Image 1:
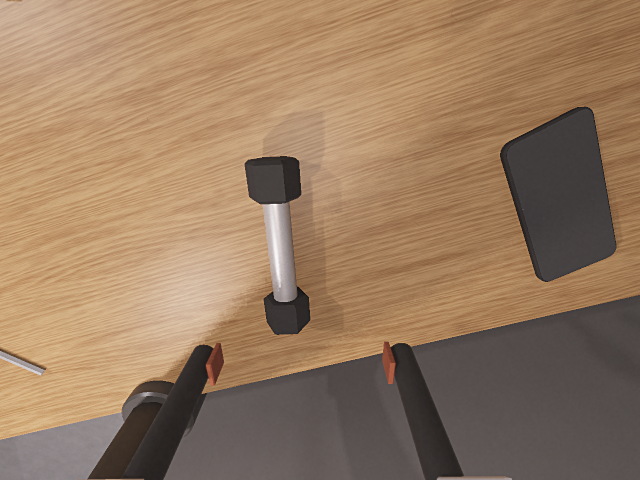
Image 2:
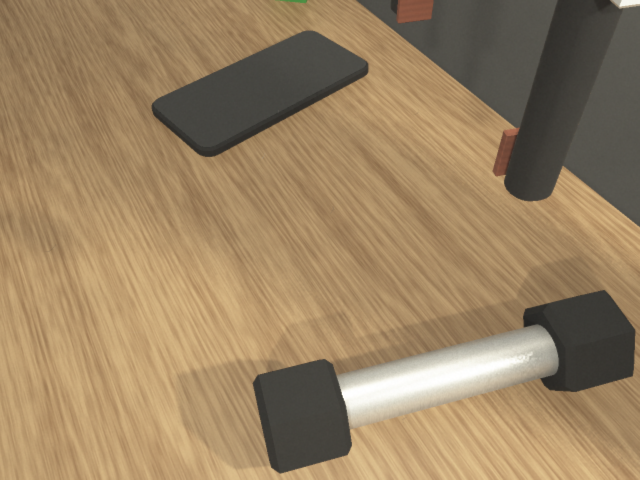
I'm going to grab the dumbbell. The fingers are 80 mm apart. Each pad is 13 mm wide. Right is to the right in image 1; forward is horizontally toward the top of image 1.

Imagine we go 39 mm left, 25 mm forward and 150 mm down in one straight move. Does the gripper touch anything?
No
